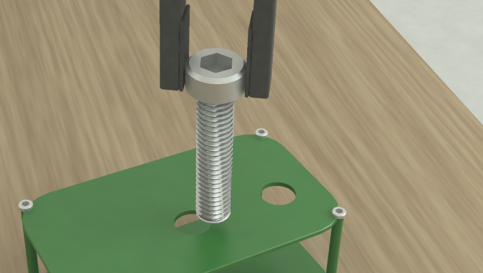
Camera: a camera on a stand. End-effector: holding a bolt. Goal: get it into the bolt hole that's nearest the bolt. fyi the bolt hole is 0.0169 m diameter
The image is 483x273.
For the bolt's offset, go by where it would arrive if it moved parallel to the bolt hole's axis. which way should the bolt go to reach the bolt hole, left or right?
left

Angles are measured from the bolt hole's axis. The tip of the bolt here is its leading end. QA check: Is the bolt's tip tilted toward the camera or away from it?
The tip is tilted 2° away from the camera.

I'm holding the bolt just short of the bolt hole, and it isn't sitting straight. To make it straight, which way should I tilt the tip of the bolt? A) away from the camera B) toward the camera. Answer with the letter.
B

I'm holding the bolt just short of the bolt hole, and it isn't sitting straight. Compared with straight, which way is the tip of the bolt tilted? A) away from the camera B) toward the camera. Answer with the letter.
A
